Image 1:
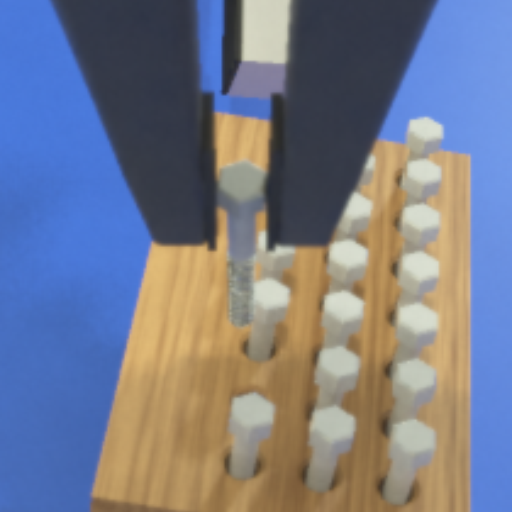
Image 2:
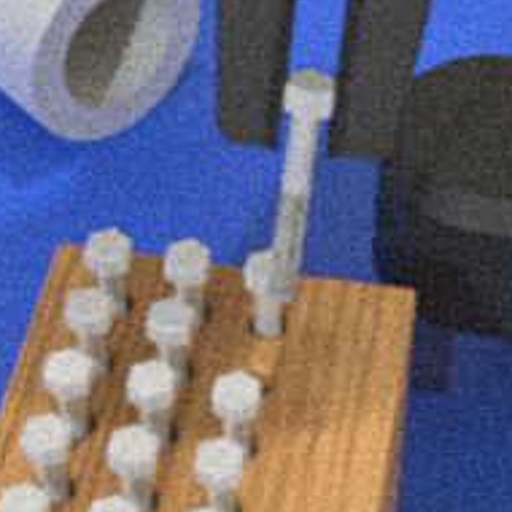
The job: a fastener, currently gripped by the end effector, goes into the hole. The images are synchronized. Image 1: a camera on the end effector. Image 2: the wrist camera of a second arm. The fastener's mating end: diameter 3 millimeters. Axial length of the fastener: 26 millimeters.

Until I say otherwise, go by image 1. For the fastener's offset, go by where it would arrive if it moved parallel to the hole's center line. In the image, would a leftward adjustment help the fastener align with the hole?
No
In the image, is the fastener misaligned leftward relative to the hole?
Yes
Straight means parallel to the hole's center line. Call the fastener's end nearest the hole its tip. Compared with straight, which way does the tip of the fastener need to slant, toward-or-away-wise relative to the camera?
Toward the camera
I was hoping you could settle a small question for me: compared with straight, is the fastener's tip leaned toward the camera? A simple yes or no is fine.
No
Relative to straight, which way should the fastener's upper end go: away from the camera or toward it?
Its upper end should go away from the camera.
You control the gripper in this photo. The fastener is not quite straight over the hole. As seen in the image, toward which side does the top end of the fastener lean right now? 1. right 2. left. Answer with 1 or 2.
2
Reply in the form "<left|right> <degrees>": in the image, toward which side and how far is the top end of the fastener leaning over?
left 4
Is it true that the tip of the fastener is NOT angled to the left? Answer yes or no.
yes
